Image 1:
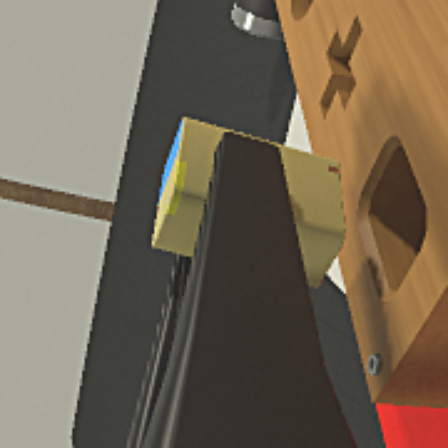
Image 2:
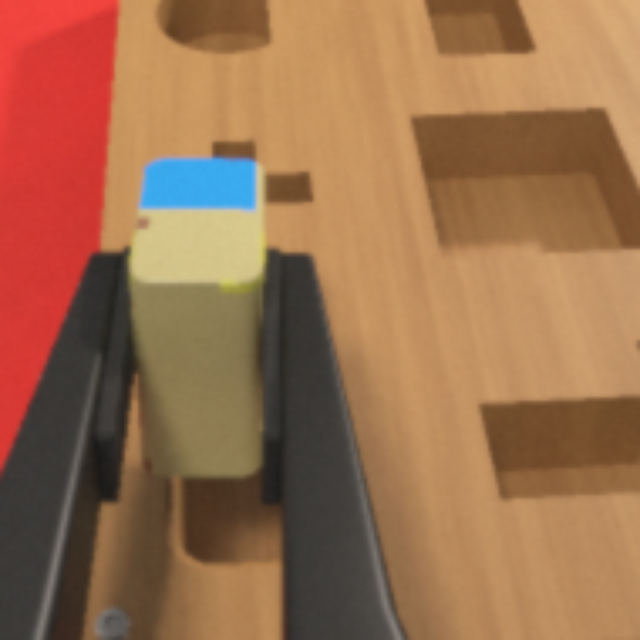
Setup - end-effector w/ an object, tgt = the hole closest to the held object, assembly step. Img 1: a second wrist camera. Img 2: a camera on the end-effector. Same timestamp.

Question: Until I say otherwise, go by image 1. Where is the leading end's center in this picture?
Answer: [327, 223]
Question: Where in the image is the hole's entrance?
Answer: [389, 216]
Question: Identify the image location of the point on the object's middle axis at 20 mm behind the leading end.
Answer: [234, 198]
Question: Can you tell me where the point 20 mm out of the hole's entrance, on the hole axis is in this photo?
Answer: [296, 199]
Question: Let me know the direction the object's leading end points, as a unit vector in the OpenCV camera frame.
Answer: [0.94, 0.29, 0.16]
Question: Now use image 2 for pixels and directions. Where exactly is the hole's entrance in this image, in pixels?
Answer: [248, 462]
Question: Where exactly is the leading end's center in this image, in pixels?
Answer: [205, 405]
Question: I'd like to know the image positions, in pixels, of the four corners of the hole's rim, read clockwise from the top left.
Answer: [178, 384], [309, 378], [326, 550], [177, 558]
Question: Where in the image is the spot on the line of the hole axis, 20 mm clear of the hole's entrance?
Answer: [245, 371]
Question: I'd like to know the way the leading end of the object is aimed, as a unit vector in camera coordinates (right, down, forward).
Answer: [-0.01, 0.87, 0.49]
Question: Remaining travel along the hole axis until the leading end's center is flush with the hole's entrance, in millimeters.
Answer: 11.1 mm
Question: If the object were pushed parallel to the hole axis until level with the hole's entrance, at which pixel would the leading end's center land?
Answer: [208, 454]
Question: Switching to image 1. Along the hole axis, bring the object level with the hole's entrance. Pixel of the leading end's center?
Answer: [376, 231]
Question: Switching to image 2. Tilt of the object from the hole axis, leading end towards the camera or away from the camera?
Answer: towards
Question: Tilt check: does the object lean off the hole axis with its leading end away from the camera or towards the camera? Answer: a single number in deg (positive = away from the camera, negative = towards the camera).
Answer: -6
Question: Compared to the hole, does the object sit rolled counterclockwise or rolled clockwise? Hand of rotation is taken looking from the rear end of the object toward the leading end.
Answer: clockwise
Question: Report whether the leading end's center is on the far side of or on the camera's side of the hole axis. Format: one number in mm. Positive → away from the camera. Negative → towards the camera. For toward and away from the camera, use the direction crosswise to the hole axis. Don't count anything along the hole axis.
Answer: 1.8
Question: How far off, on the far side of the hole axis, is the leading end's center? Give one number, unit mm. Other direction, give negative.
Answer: 1.8
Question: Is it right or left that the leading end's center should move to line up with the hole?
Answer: right
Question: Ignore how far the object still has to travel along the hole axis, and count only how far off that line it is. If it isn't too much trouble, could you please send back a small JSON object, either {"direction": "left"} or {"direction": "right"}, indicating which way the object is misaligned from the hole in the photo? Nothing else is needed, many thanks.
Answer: {"direction": "left"}
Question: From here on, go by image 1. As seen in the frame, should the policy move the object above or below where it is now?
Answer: Above
